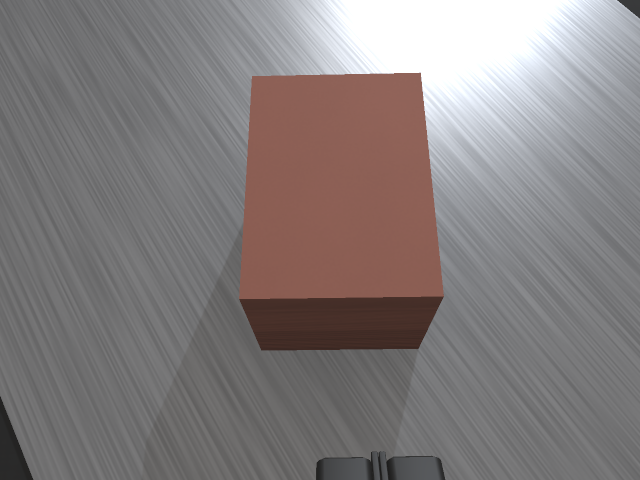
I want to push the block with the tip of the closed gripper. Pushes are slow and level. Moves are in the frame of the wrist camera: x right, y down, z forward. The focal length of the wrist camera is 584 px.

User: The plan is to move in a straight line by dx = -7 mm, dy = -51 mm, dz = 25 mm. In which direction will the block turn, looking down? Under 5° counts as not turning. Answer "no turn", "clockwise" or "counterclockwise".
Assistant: no turn

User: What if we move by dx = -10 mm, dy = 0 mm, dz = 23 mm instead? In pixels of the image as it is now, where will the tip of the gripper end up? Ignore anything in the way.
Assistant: (332, 442)

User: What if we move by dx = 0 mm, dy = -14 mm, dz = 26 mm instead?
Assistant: (368, 388)

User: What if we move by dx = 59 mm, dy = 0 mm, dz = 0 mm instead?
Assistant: (635, 477)
